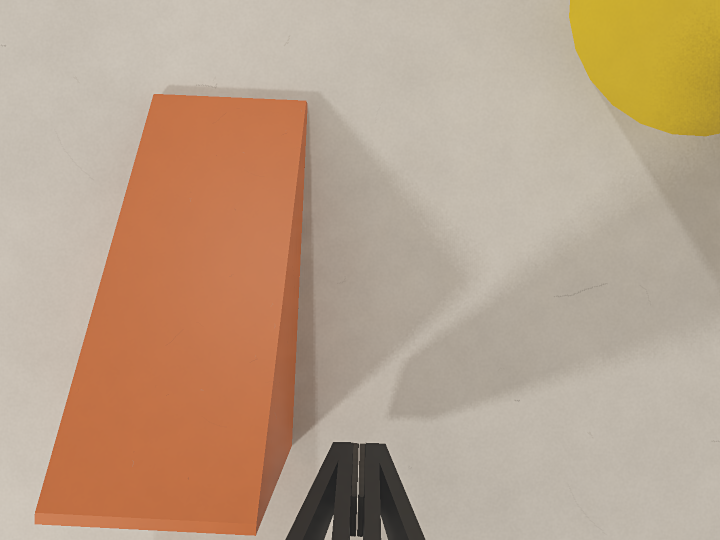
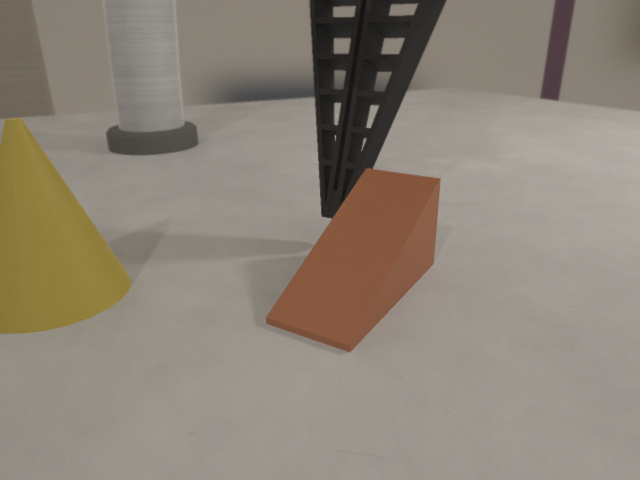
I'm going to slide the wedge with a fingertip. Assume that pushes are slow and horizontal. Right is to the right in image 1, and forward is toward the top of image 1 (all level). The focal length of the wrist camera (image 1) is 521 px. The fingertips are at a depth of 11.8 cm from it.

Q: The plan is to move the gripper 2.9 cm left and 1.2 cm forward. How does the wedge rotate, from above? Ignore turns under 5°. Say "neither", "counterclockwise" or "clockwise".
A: clockwise

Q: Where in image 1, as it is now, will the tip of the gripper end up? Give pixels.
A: [229, 409]

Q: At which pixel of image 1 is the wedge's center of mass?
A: [204, 329]

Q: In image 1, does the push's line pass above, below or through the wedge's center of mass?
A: Below it

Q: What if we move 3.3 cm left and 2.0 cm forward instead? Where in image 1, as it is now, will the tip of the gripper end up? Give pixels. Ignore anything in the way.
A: [215, 374]
